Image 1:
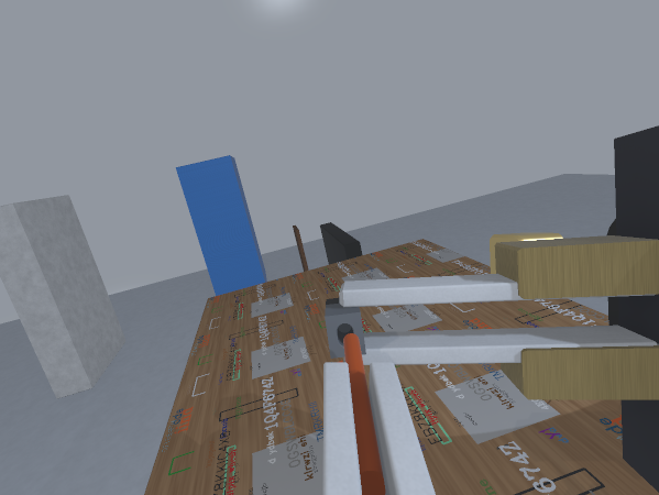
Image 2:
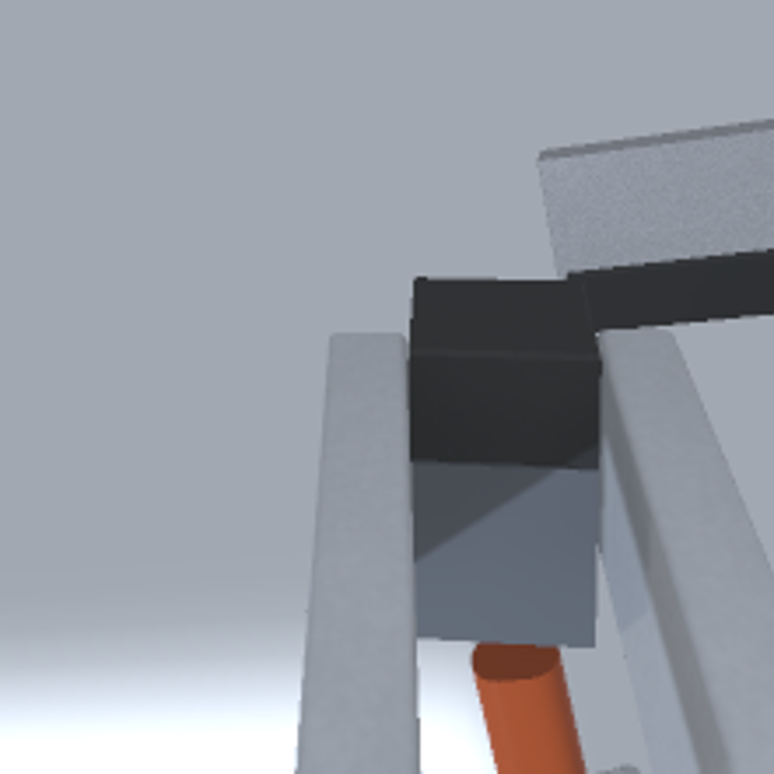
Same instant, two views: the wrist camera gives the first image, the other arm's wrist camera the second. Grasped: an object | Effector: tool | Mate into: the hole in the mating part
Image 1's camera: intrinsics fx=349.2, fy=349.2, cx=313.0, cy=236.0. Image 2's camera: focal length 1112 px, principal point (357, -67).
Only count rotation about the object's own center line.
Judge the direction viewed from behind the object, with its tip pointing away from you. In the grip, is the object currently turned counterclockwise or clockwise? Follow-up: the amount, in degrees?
counterclockwise, 8 degrees
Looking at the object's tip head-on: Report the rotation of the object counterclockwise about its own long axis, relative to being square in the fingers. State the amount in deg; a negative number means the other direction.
-8
